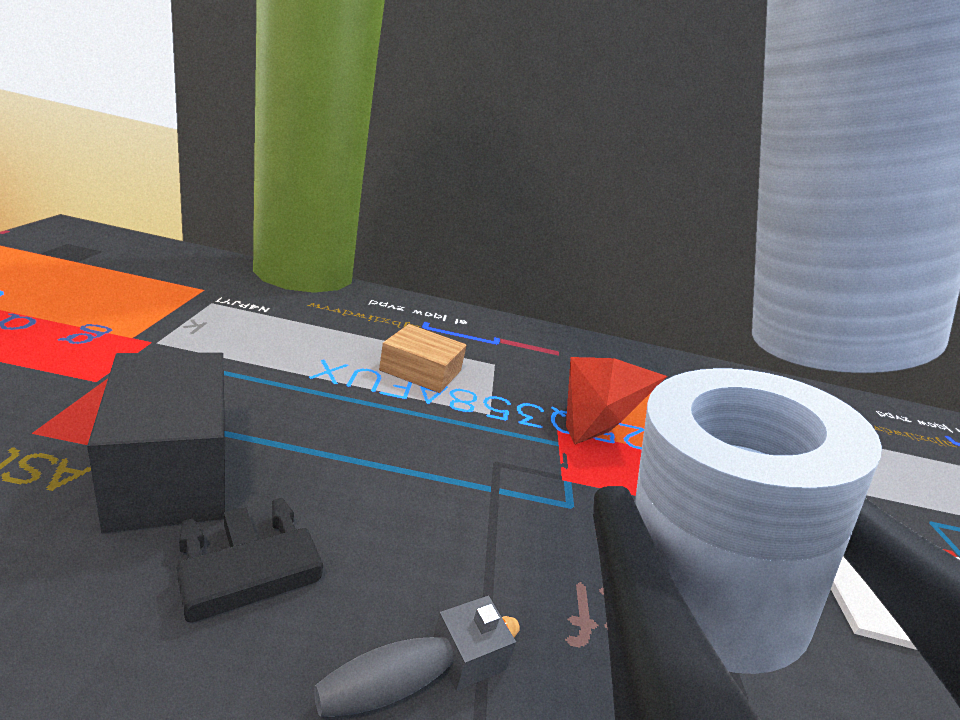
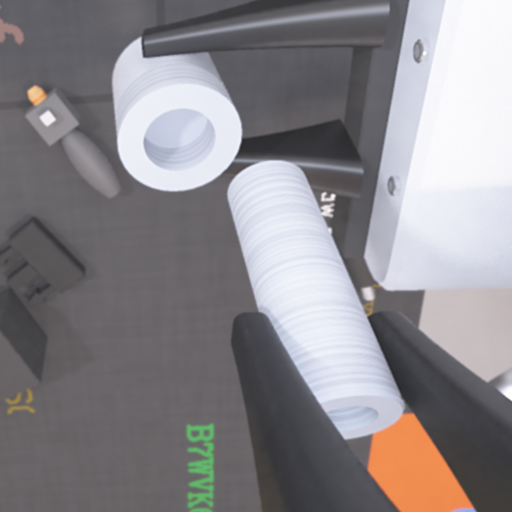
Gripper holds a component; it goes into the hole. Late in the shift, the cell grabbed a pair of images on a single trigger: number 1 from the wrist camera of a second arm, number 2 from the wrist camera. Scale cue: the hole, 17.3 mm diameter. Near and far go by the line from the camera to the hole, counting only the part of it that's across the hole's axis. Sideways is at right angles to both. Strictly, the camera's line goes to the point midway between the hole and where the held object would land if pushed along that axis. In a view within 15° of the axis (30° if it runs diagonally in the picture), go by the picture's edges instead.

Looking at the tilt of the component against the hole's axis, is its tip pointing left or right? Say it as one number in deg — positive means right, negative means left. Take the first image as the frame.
8

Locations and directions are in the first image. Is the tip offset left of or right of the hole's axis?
right

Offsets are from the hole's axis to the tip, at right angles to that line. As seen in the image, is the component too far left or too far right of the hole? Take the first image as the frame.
Too far right

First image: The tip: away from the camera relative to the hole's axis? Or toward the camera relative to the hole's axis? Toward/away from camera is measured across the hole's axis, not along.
toward

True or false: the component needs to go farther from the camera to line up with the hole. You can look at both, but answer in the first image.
True

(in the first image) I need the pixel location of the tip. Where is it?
(842, 332)

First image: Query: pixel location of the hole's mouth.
(756, 417)

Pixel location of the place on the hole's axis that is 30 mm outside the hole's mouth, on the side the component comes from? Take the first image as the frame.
(808, 199)

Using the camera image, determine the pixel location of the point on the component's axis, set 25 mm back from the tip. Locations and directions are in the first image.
(878, 46)

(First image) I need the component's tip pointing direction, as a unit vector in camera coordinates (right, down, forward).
[0.18, 0.88, 0.44]

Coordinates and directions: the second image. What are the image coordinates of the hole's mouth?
(179, 140)

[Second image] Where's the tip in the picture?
(266, 189)

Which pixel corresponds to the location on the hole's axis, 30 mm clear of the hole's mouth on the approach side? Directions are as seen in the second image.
(200, 218)

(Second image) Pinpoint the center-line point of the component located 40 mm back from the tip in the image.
(328, 364)

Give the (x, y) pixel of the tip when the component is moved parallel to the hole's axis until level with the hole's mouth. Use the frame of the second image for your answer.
(243, 140)

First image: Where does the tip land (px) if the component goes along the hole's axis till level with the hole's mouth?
(794, 491)
